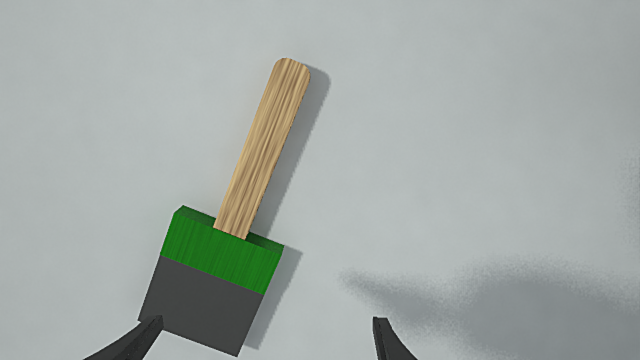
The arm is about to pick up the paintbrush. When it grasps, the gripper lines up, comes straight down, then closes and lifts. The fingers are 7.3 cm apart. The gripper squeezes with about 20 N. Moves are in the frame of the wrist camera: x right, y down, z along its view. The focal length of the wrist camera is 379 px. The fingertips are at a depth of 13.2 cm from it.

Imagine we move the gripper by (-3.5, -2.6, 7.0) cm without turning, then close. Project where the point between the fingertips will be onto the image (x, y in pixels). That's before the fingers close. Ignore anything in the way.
(219, 223)

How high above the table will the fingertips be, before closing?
1.0 cm

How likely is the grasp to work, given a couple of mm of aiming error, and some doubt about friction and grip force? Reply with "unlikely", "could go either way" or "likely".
could go either way

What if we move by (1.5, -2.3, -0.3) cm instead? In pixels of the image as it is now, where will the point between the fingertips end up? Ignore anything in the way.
(308, 257)

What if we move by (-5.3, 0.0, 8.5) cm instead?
(194, 266)

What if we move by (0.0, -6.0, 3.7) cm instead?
(278, 155)
